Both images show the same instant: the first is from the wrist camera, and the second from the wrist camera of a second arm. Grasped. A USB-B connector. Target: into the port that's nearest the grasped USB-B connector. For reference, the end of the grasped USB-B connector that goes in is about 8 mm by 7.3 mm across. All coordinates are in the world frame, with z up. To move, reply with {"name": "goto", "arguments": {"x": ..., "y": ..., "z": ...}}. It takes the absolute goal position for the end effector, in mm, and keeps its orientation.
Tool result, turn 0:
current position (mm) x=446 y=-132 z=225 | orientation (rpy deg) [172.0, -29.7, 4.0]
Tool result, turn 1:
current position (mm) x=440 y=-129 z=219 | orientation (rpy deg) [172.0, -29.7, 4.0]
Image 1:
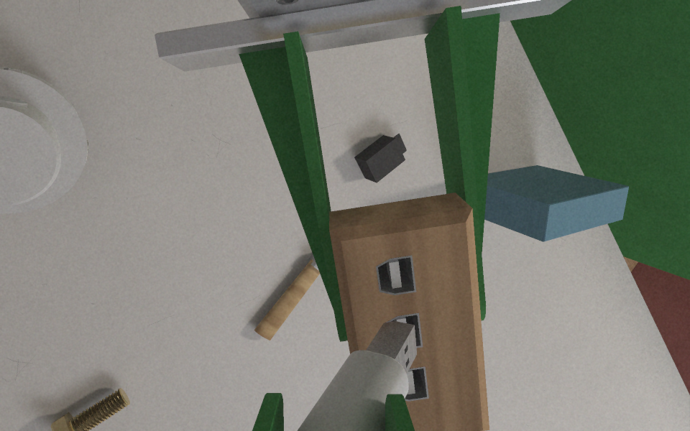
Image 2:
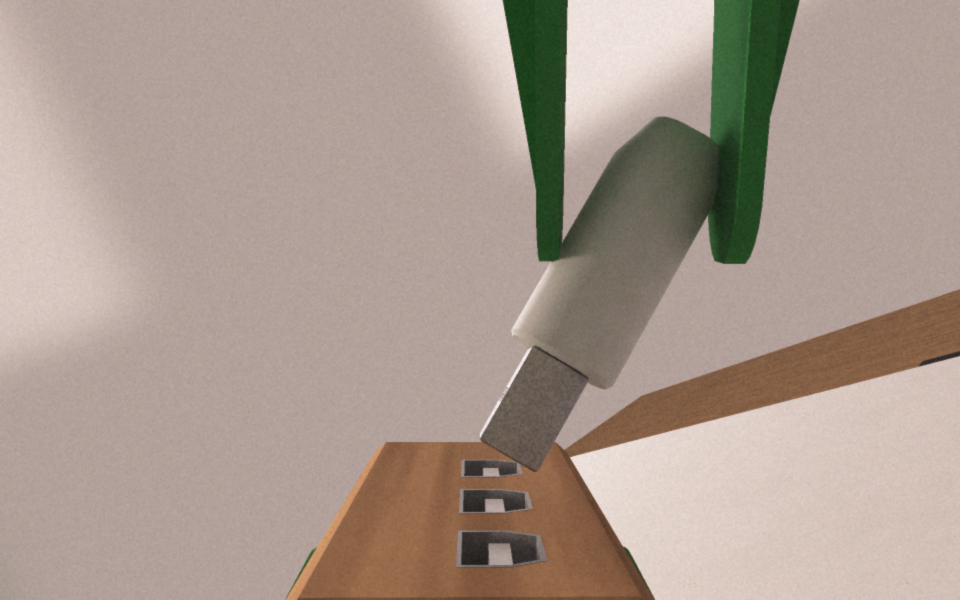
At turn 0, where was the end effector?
x=446 y=-132 z=225
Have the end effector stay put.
{"name": "goto", "arguments": {"x": 440, "y": -129, "z": 219}}
